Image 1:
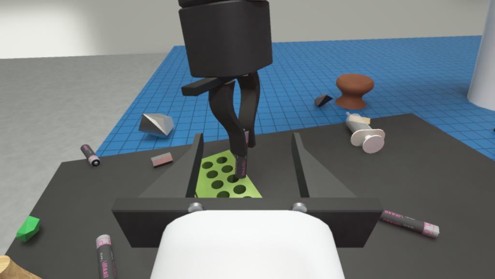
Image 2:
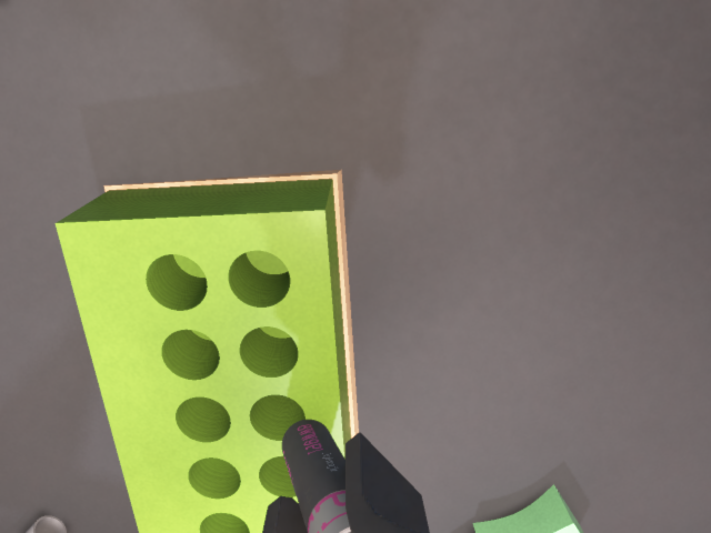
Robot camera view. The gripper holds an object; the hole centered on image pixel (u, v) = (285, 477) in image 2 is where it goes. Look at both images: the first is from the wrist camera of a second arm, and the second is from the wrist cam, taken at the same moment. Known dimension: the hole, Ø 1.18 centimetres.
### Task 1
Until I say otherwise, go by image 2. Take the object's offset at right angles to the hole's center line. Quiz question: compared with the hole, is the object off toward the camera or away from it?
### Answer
Toward it
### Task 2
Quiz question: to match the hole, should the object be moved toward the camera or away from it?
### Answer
Away from it
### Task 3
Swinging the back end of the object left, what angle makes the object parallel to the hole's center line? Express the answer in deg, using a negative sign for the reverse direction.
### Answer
12
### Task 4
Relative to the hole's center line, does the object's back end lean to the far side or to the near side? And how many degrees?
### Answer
21 degrees to the near side
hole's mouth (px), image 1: (239, 189)
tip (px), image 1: (240, 176)
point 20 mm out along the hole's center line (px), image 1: (237, 172)
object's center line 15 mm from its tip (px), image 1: (241, 161)
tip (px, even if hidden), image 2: (306, 443)
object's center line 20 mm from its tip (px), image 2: (325, 485)
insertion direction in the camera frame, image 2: [0.04, -0.39, 0.92]
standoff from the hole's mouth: 2.9 mm
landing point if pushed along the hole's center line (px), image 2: (307, 434)
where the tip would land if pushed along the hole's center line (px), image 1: (240, 179)
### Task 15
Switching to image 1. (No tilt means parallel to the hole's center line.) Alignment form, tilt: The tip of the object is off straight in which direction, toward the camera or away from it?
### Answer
The tip is off straight by 22° toward the camera.
